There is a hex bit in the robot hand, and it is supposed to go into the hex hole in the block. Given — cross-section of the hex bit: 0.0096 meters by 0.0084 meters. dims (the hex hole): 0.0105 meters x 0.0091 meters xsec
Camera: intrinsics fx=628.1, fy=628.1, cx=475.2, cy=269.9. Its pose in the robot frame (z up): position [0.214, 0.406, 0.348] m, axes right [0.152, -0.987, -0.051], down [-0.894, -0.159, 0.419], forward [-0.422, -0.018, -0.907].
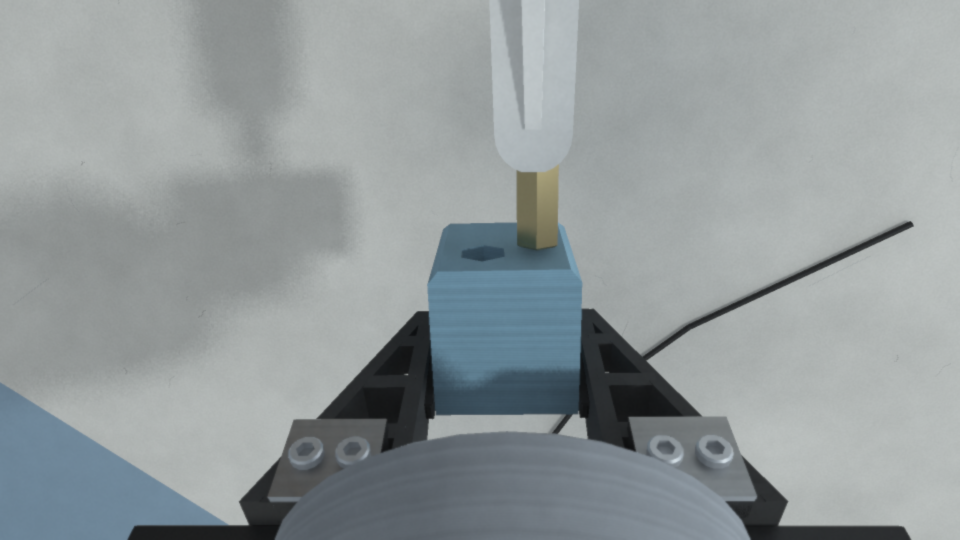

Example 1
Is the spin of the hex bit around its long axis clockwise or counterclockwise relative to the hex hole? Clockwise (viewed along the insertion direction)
Clockwise
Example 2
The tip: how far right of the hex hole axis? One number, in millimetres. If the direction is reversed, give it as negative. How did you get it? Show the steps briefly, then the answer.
Tip at (537, 244), hex hole at (482, 252)
Gap along the axis ≈ 1.7 mm
Pushed straight in, it lands at (537, 251)
Its miss has a component of 54.8 px right
Scale that way ≈ 4.73 px/mm
Offset = 54.8 / 4.73 = 11.6 mm
Final answer: +11.6
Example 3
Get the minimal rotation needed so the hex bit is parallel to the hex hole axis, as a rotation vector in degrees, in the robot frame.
[0, 0, 0]
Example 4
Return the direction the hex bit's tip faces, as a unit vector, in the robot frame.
[-0.98, -0.19, 0.07]
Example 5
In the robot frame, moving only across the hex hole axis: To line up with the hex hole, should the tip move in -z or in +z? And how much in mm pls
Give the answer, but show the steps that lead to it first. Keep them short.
Move right ≈ -11.6 mm, along [0.19, -0.98, -0.01]
Move away from the camera ≈ -0.3 mm, along [-0.07, -0.01, -1.00]
z: -11.6 × -0.01 + -0.3 × -1.0 = 0.4 mm
Final answer: 0.4 mm +z
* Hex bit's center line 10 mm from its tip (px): (537, 197)
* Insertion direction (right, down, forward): [0.03, 0.93, 0.36]
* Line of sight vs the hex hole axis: 71 degrees
